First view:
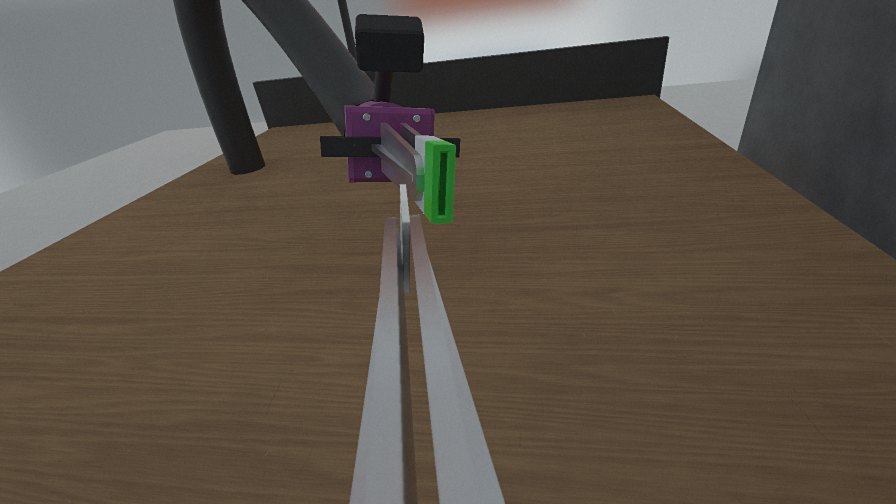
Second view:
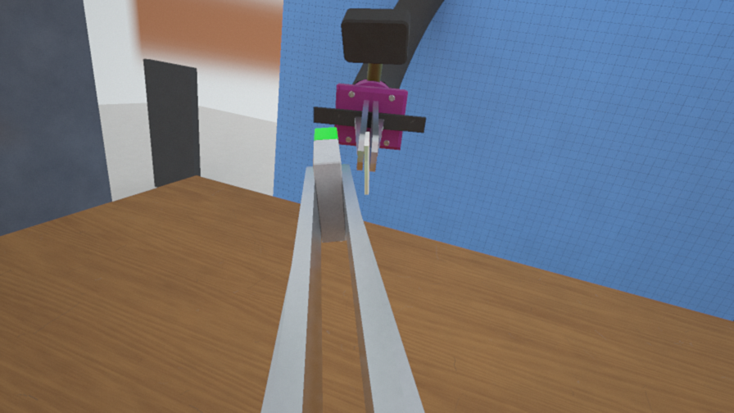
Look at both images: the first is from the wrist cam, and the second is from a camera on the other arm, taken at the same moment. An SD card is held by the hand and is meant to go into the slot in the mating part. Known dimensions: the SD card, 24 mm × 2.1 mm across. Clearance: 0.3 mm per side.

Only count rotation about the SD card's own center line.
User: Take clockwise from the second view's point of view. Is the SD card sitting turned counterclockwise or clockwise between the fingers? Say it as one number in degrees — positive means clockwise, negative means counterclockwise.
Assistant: -5

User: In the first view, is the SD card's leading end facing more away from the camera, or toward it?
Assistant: away

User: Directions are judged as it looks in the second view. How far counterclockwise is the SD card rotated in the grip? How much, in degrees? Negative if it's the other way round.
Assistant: 5
